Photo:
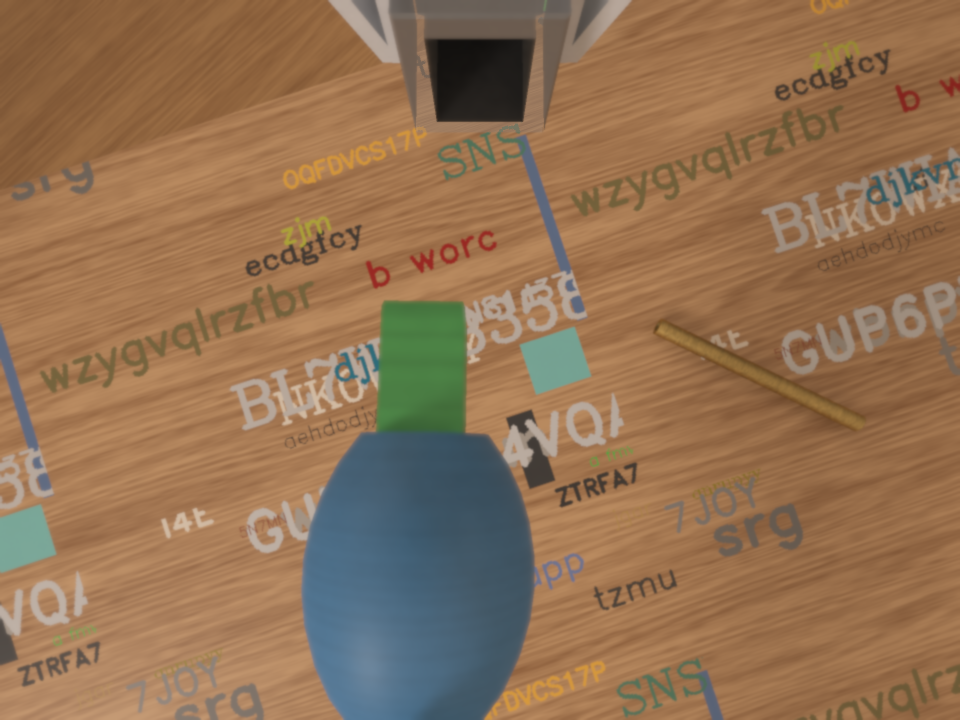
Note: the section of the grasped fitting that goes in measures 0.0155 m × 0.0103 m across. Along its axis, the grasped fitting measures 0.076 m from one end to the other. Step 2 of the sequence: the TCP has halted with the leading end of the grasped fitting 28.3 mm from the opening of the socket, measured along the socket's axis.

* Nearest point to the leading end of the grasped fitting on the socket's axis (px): (480, 304)
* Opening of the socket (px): (480, 85)
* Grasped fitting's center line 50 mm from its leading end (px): (417, 711)
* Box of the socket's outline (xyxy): [424, 38, 535, 122]
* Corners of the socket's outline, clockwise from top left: (424, 38), (535, 38), (523, 122), (436, 122)
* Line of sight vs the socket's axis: 58°
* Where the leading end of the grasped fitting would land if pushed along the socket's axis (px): (430, 119)
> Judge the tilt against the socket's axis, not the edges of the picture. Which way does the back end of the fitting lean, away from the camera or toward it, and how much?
Toward the camera, 4 degrees.
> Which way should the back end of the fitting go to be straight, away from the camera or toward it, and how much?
Away from the camera, 4 degrees.
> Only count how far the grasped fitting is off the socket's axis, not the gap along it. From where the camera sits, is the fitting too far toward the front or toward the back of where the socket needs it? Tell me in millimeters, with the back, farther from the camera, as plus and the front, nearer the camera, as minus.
+8 mm
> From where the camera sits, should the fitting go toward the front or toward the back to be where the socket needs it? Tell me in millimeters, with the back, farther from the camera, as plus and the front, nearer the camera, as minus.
-8 mm
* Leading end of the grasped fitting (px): (428, 315)
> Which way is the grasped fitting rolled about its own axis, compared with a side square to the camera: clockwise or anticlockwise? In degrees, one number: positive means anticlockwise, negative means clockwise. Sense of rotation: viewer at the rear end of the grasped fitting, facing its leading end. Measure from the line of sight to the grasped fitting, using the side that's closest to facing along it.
6
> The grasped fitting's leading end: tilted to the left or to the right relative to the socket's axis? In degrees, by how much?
Right, 1°
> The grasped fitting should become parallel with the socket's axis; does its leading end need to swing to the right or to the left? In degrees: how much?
Left, 1°
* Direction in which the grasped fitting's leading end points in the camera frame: [0.01, -0.99, 0.16]
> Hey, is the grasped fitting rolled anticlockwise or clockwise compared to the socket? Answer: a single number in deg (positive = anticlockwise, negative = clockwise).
0
